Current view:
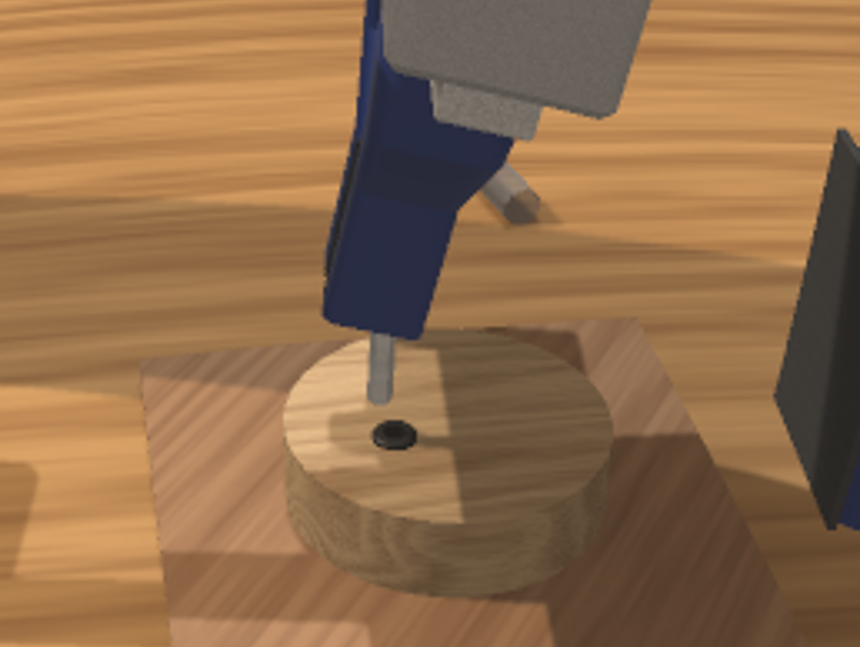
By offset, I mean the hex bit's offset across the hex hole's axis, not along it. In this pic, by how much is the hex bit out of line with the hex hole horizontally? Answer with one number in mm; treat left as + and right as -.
+2.6 mm

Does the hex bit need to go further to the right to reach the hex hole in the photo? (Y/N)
Y
